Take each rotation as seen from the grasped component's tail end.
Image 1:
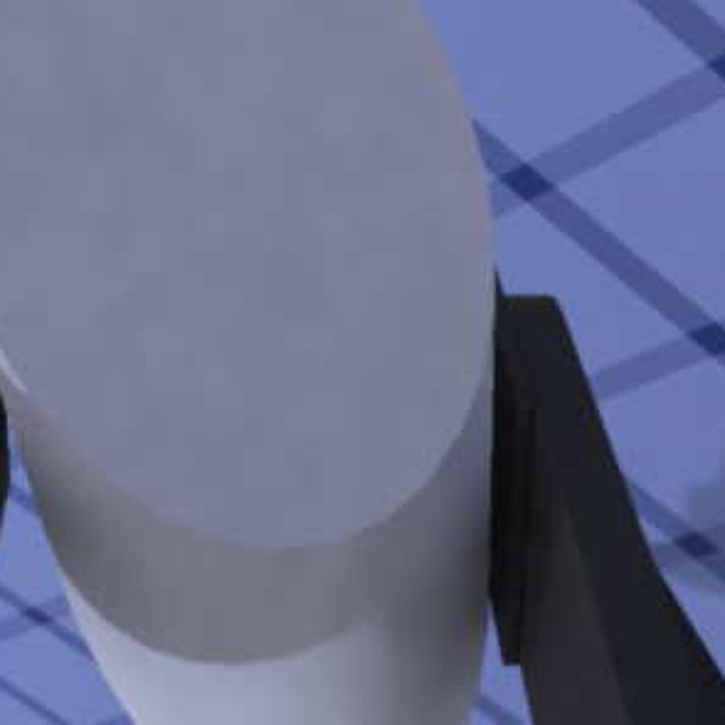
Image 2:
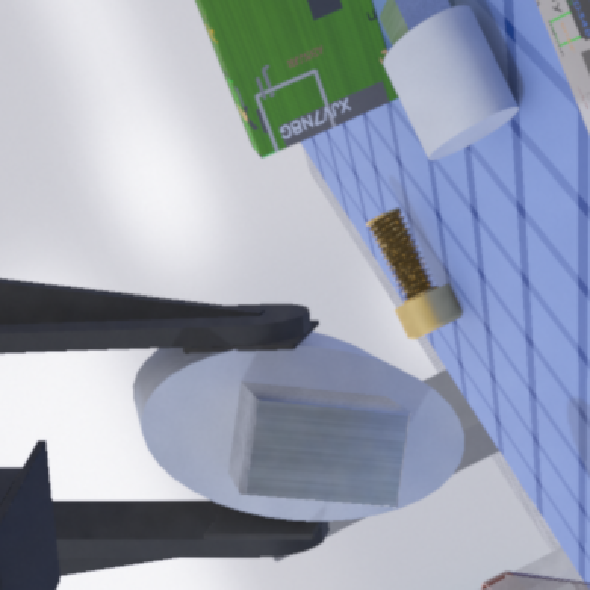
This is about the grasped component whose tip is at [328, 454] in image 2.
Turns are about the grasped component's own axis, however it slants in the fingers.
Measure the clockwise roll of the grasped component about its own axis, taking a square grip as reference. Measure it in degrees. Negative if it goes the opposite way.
-14
